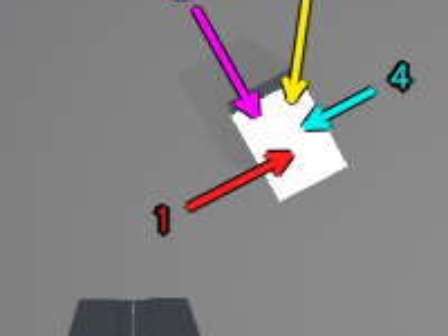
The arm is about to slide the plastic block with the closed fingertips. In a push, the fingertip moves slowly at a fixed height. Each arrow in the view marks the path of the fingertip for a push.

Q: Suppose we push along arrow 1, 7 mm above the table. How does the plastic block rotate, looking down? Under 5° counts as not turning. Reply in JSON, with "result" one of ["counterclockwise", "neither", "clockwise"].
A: {"result": "counterclockwise"}
